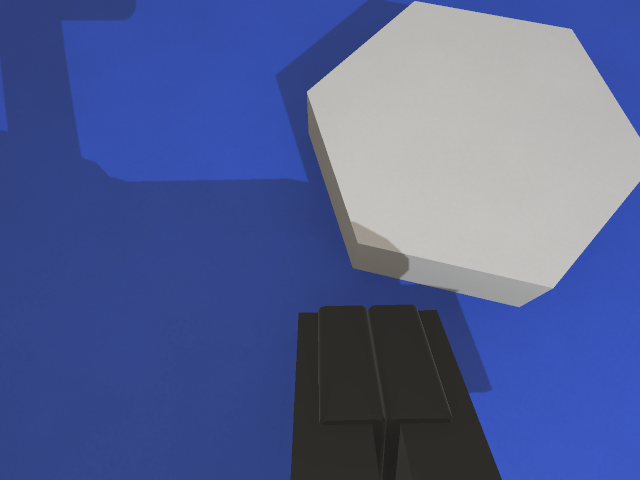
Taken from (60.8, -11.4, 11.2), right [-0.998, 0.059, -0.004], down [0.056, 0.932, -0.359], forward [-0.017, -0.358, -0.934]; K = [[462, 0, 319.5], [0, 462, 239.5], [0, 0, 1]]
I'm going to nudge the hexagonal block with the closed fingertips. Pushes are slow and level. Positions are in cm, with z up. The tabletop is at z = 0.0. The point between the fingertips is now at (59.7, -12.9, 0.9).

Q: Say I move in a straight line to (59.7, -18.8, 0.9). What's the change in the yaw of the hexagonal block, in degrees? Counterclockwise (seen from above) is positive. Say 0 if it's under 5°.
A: -35

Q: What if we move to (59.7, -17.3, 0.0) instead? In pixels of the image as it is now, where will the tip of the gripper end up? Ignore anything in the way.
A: (348, 185)

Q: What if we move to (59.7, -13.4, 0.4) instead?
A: (362, 324)

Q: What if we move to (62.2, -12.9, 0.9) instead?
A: (255, 347)
